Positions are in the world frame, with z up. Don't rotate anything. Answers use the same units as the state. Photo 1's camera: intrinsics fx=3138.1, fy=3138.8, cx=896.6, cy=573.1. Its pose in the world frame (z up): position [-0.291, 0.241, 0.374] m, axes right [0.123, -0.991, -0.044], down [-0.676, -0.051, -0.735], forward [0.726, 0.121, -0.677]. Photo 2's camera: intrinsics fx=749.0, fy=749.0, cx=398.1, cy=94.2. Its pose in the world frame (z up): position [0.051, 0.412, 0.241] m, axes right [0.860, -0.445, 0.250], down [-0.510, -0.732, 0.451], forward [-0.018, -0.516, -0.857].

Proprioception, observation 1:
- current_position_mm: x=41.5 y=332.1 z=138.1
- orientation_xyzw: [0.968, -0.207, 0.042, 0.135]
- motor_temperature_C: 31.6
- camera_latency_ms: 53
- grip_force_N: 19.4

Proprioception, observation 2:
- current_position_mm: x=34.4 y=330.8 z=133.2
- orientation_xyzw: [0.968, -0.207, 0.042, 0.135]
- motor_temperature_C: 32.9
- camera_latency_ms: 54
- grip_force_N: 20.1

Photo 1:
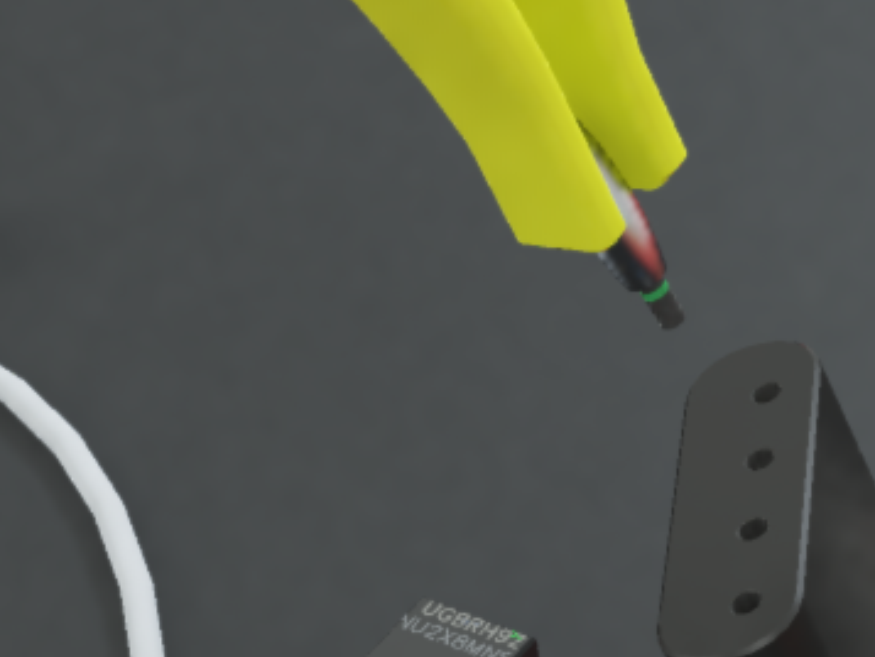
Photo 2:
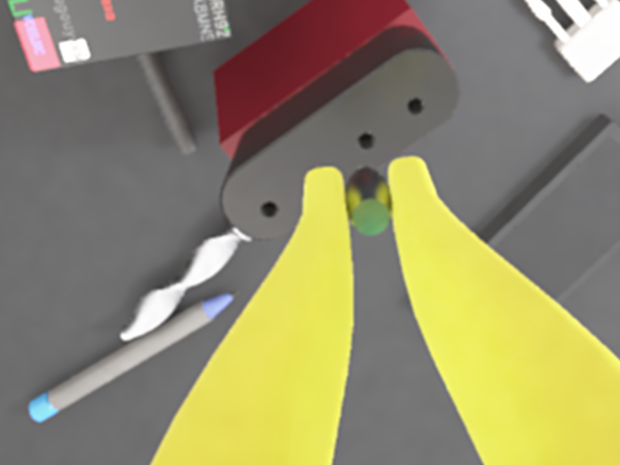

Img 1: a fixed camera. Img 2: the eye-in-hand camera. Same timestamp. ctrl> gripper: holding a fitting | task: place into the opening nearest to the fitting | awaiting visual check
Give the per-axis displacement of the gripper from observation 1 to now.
x=-7.1 y=-1.3 z=-4.9

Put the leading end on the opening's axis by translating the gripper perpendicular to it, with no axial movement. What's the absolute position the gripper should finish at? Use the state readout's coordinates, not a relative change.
x=35.1 y=328.6 z=133.8
